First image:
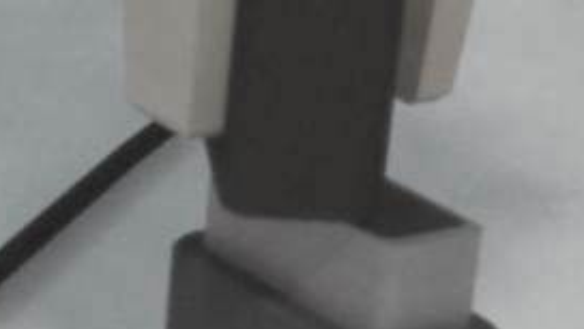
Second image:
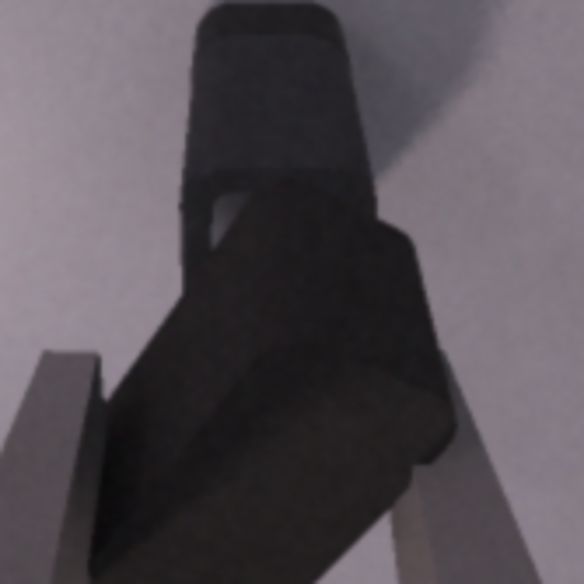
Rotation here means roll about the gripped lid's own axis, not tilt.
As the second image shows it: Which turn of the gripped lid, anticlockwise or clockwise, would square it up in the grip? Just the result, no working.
Anticlockwise
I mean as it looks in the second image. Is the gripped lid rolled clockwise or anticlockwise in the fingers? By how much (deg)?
31 deg clockwise
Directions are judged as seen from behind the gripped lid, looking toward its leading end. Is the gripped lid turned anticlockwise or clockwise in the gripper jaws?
Clockwise
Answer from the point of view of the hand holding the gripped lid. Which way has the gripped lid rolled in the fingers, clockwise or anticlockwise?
Clockwise
